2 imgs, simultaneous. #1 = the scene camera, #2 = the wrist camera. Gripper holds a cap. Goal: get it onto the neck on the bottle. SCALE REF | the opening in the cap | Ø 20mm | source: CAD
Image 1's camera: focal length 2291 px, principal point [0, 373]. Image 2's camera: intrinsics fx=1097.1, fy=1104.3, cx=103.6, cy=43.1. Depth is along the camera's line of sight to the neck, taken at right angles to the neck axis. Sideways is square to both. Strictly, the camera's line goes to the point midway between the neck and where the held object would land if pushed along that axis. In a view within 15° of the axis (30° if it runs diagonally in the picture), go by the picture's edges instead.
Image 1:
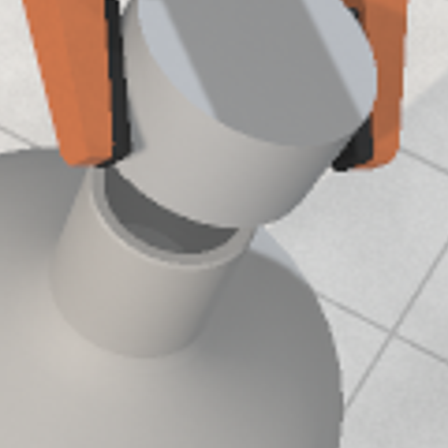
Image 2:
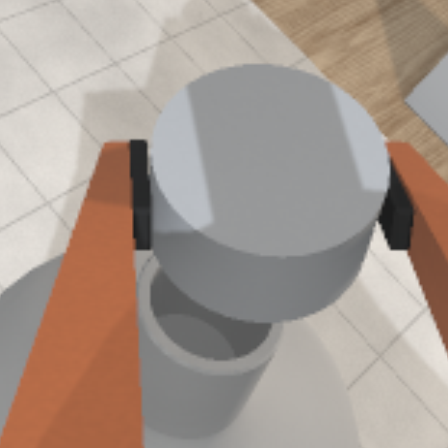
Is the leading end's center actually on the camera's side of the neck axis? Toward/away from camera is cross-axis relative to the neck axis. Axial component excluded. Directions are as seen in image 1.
yes
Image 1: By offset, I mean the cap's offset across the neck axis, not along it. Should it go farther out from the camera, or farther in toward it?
Farther out from the camera, 2.6 mm.
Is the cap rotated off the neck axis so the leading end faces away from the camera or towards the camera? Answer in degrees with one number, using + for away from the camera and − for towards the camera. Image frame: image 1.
-6
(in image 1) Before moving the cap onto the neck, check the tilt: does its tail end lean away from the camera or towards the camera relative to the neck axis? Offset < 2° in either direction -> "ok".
away
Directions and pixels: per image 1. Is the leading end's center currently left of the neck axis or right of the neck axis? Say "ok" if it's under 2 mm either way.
ok
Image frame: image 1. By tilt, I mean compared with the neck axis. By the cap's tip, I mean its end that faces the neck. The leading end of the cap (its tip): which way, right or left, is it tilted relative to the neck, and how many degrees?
Left, 7°
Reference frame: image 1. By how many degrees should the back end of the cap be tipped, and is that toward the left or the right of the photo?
7°, toward the left.
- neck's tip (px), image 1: [175, 192]
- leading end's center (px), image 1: [200, 126]
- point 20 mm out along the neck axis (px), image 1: [231, 71]
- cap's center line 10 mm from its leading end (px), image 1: [245, 61]
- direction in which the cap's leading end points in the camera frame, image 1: [-0.35, 0.52, 0.78]
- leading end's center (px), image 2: [256, 224]
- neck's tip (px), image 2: [212, 301]
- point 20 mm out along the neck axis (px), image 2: [255, 205]
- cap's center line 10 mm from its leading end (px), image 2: [266, 171]
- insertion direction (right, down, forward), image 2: [-0.16, 0.67, 0.72]
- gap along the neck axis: 13.9 mm
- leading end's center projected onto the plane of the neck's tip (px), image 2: [226, 289]
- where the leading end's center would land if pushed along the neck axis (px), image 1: [162, 208]
